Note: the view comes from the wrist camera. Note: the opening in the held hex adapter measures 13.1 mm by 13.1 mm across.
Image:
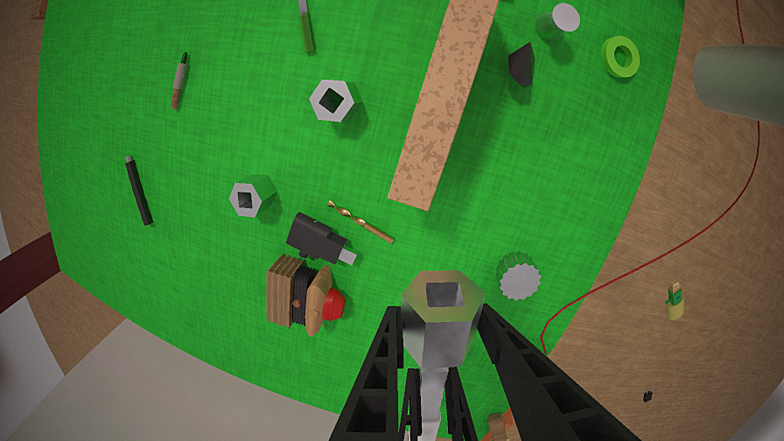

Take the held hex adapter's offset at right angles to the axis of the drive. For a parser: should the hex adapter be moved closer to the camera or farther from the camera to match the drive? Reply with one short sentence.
It should be moved farther from the camera.
